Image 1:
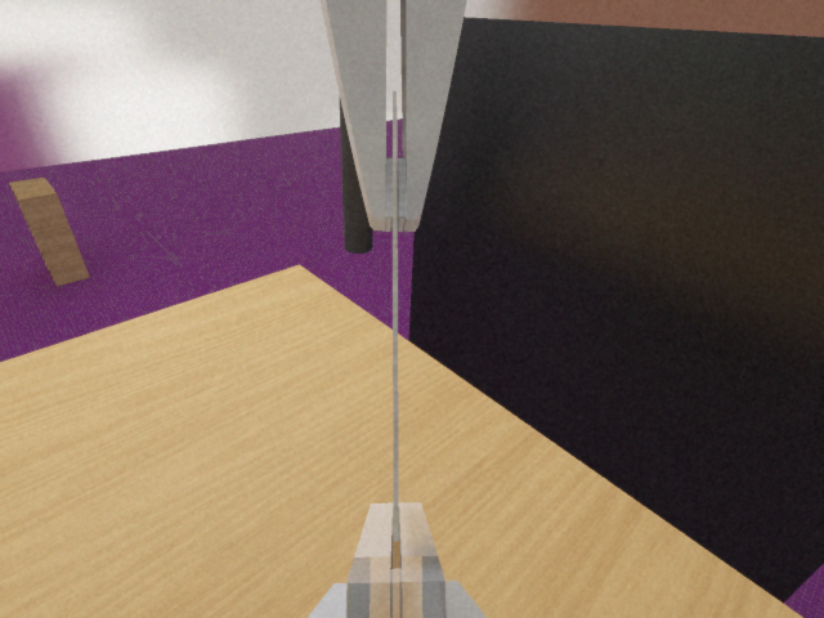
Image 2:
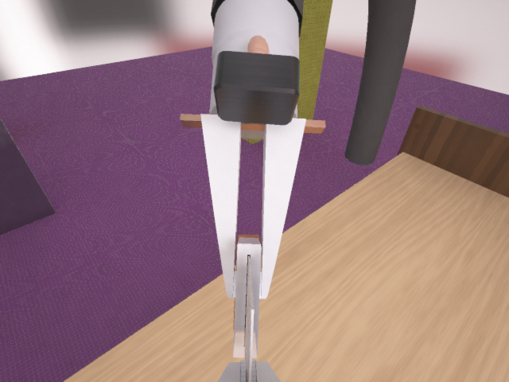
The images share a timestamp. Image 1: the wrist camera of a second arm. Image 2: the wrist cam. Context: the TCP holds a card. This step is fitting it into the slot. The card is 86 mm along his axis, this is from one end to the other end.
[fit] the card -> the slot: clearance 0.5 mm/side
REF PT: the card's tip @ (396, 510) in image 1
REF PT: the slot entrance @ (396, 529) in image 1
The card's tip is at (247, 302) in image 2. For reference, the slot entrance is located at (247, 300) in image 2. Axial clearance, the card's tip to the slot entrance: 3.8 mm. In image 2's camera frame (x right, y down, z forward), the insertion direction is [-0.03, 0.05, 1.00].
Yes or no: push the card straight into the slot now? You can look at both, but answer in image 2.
Yes. It's lined up and straight, so slide it straight in.

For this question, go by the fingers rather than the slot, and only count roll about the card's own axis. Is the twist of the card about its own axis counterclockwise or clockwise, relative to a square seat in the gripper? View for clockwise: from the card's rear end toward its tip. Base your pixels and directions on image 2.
Clockwise
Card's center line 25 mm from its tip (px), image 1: (395, 395)
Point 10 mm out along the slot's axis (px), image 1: (396, 480)
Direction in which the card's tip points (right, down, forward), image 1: [0.01, 0.97, -0.24]
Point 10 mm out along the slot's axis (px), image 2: (247, 306)
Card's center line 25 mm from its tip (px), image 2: (247, 319)
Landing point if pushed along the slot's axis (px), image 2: (247, 300)
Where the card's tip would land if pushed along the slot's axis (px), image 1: (396, 529)

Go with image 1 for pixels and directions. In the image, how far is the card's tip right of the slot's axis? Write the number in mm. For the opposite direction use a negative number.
0.0
